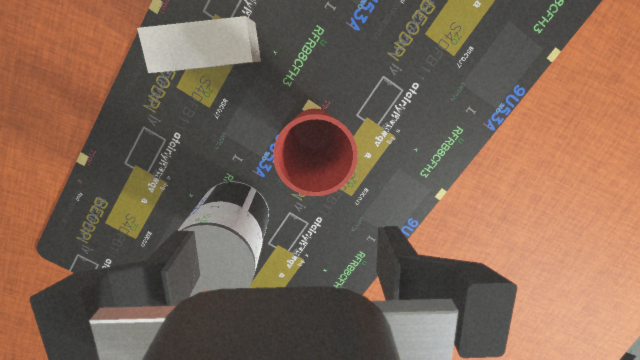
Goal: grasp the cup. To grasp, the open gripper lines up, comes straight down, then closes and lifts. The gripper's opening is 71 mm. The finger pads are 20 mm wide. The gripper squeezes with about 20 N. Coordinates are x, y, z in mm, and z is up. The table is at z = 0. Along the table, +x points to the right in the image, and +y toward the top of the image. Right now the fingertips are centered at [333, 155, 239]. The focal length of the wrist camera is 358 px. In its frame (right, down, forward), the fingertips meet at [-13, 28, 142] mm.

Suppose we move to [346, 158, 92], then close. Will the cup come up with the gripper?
Yes.
